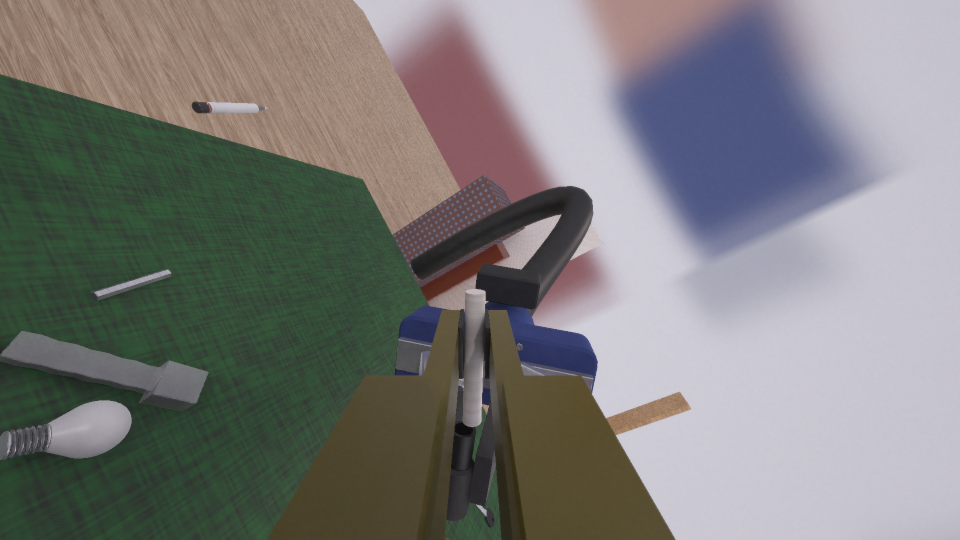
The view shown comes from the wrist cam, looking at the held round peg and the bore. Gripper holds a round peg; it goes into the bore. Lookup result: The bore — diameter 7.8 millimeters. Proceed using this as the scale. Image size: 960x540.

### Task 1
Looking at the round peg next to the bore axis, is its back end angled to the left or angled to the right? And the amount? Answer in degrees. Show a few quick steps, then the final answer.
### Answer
Tip at x=471, y=420
50 mm back along its center line: x=475, y=299
If it were straight, that would be at x=489, y=299
The difference has a component of 13.7 px to the left
At about 2.73 px/mm, that's 13.7 / 2.73 = 5.0 mm
Its back end leans asin(5.0 / 50) = 6° that way, so its tip points to the right
Answer: 6° left
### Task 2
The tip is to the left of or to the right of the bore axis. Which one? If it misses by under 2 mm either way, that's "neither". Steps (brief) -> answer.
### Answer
Tip at x=471, y=420, bore at x=463, y=428
Gap along the axis ≈ 3.6 mm
Pushed straight in, it lands at x=470, y=428
Its miss has a component of 7.3 px to the right
Scale that way ≈ 2.52 px/mm
Offset = 7.3 / 2.52 = 2.9 mm
Answer: Right
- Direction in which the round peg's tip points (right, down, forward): [-0.03, 0.98, 0.20]
